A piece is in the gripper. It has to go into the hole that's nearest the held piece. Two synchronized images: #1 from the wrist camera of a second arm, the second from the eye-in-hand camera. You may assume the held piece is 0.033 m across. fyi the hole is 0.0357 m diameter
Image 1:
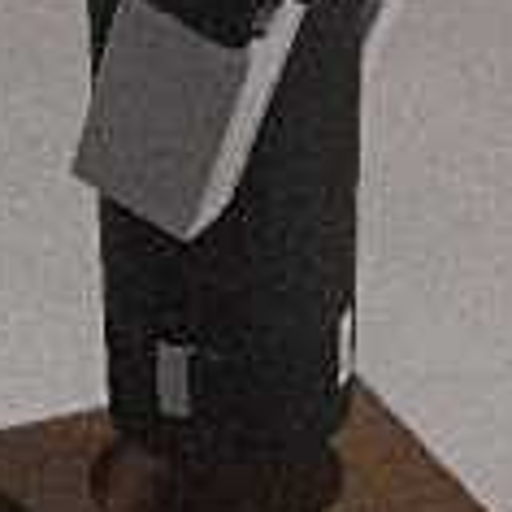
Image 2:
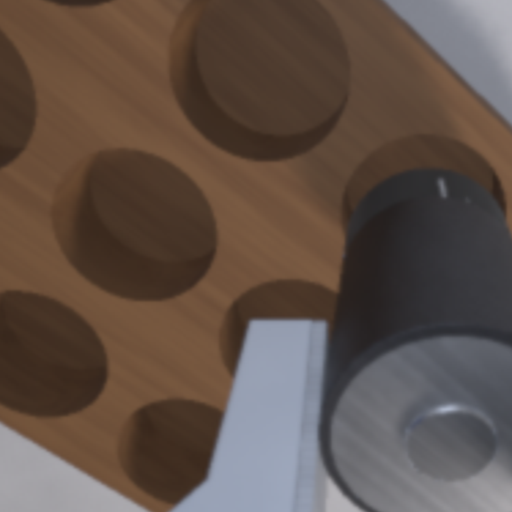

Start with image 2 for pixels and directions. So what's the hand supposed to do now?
Shift the piece 2.2 mm to the near side. Then push it straight in.
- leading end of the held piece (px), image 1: [230, 406]
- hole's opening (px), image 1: [216, 475]
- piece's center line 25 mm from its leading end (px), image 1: [227, 233]
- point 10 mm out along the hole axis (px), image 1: [215, 411]
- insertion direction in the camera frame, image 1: [0.06, 0.77, 0.63]
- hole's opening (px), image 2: [423, 216]
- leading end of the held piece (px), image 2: [426, 246]
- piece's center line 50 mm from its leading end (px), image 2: [444, 388]
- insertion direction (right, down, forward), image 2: [0.00, -0.45, 0.89]
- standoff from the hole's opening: 11.2 mm
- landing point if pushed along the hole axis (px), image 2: [424, 225]
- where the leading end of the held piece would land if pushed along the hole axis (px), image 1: [231, 477]
